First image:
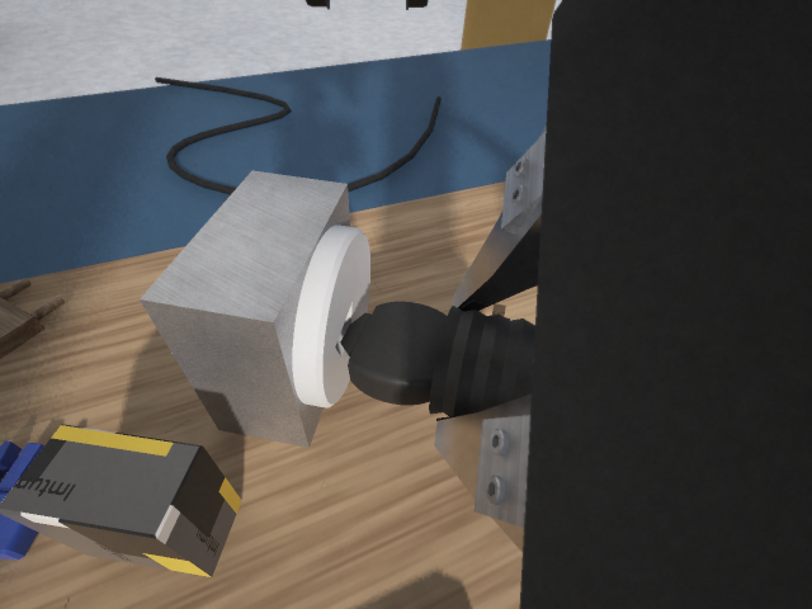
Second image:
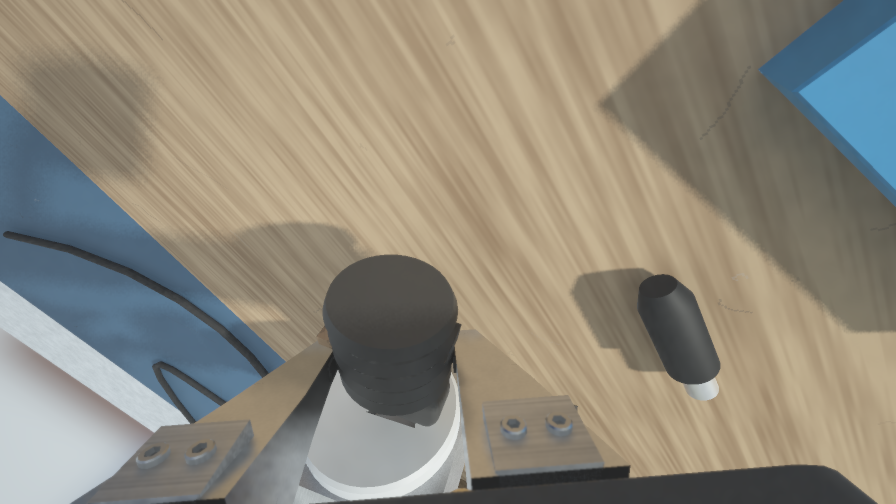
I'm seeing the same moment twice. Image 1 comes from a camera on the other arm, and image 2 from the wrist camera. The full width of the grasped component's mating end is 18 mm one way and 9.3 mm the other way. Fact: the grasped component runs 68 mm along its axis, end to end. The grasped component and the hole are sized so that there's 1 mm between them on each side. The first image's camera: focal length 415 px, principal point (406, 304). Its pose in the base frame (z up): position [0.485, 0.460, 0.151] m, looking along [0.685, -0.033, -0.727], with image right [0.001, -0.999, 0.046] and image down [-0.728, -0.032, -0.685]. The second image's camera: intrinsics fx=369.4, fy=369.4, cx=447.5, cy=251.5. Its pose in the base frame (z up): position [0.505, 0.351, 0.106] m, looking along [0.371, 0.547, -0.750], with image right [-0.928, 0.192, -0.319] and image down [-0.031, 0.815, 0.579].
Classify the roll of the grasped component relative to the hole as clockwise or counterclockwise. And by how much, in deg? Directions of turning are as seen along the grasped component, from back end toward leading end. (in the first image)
clockwise, 2°

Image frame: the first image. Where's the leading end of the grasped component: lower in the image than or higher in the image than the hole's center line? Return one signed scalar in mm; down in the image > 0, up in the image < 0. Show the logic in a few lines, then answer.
Leading end at (345, 337), hole at (345, 333)
Gap along the axis ≈ 0.8 mm
Pushed straight in, it lands at (343, 337)
Its miss has a component of 3.8 px down in the image
Scale that way ≈ 2.9 px/mm
Offset = 3.8 / 2.9 = 1.3 mm
Final answer: 1.3

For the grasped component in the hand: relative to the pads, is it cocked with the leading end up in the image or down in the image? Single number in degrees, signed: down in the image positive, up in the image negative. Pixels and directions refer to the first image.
-5

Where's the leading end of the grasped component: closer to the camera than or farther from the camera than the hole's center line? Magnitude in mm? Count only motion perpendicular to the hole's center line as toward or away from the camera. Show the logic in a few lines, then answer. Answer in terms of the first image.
The first image: leading end at (345, 337), hole at (345, 333)
The second image: leading end at (400, 407), hole at (396, 406)
Let g be the gap along the axis, d the offset away from the first image's camera, and s the offset downward in the first image
s ≈ 1.3 mm
In the first image it looks 0.4 mm out along the axis: 0.98 g + 0.22 d = 0.4
In the second image it looks -0.8 mm out along the axis: 0.52 g + 0.85 d + 0.03 s = -0.8
Solving: g = 0.7 mm, d = -1.4 mm
Final answer: closer, 1.4 mm

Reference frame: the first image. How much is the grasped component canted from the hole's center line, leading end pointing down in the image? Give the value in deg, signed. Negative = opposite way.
-2

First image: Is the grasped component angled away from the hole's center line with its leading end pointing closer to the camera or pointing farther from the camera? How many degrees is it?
farther, 7°

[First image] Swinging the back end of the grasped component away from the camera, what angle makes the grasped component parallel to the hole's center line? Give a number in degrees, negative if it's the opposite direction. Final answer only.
7
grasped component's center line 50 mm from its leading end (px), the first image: (491, 369)
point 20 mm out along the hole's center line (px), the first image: (401, 343)
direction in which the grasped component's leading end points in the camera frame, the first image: [-0.96, -0.18, 0.22]
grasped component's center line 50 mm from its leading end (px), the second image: (393, 334)
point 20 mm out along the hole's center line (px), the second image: (390, 376)
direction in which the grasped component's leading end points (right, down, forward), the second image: [-0.05, 0.73, 0.69]
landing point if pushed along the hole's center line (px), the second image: (400, 409)
